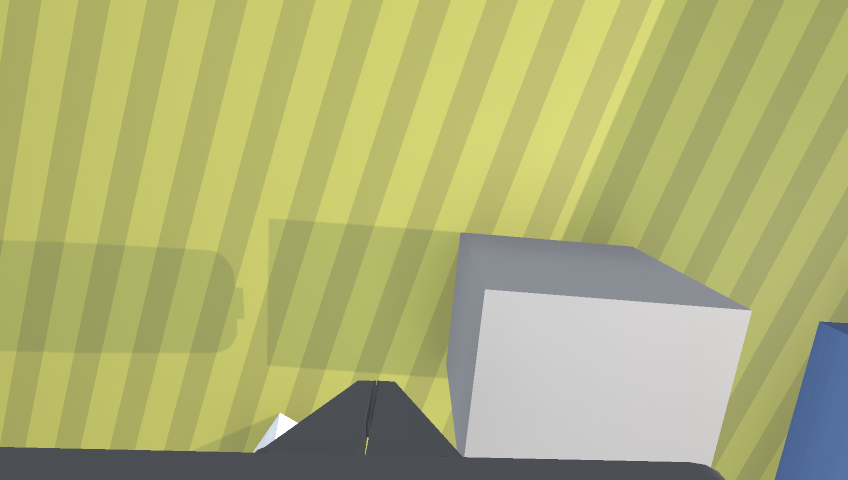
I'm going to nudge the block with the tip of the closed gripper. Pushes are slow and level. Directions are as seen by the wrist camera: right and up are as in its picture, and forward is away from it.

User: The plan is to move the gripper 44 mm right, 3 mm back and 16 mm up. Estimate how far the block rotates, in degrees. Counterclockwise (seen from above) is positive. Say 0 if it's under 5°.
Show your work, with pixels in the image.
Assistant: The push goes from (376, 387) to (521, 337).
In the image, it goes mostly right.
The center of mass is at (561, 343). Projected to the push's height, it's at (591, 387).
The push's line passes above the center of mass.
Pushing right, above the center of mass, turns it clockwise.
Answer: -15
